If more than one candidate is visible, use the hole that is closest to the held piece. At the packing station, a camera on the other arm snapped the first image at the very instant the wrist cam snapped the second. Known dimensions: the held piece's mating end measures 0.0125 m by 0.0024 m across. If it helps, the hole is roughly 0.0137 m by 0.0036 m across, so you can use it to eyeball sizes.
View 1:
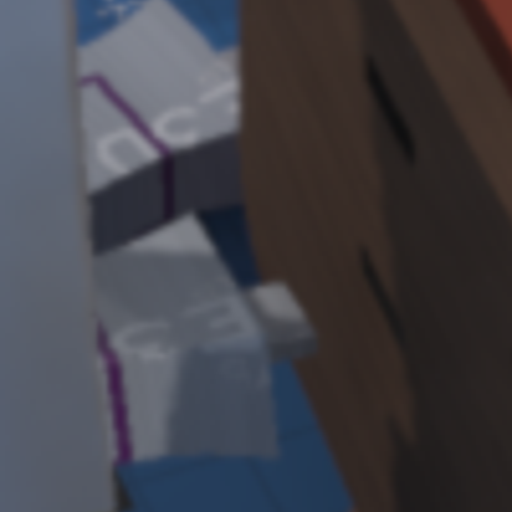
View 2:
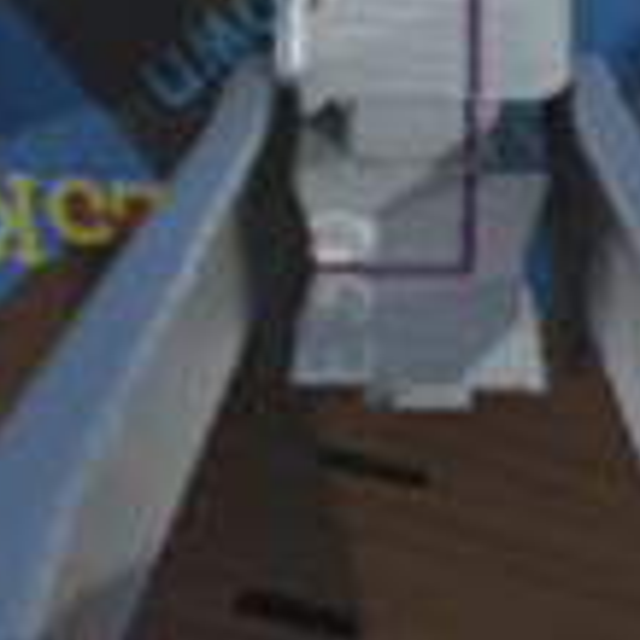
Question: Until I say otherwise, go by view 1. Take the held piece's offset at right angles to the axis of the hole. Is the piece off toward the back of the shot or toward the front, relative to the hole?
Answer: Toward the back
